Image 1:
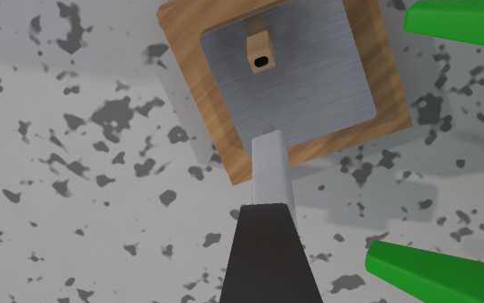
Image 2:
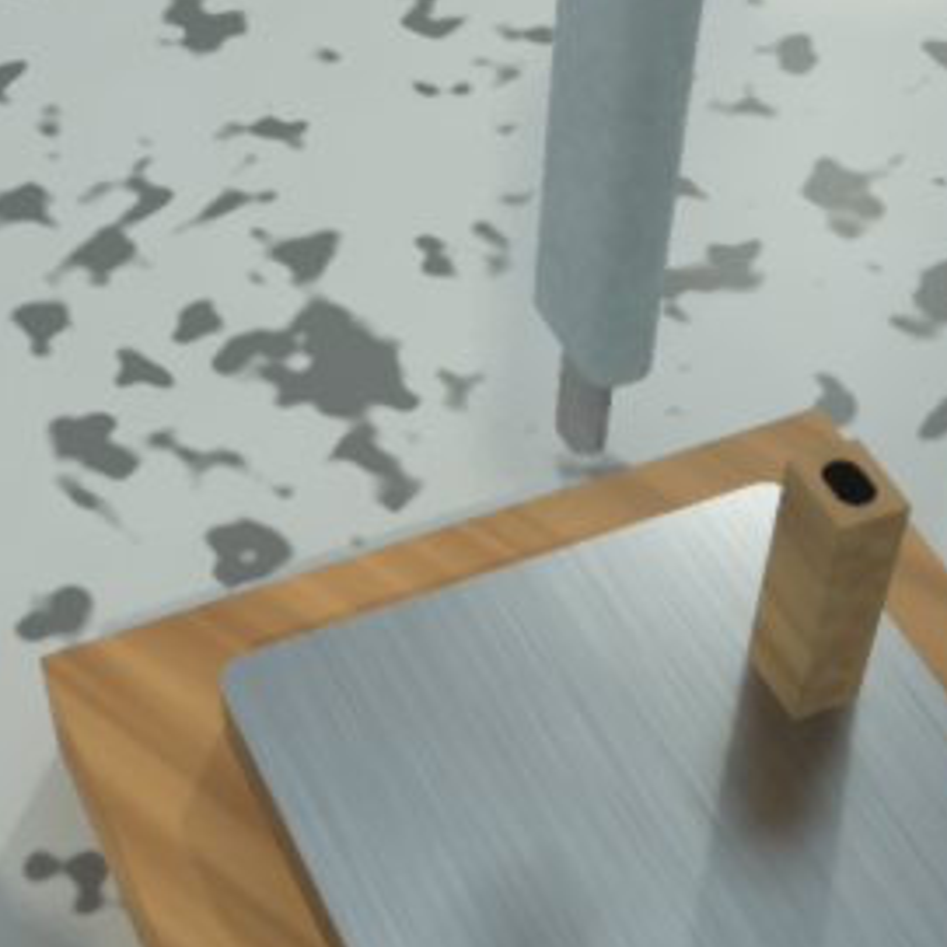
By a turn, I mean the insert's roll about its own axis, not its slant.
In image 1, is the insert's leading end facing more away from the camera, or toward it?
Away
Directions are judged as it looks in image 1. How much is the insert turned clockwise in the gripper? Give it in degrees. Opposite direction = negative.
-16
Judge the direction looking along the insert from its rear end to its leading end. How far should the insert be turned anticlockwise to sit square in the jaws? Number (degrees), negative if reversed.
-16
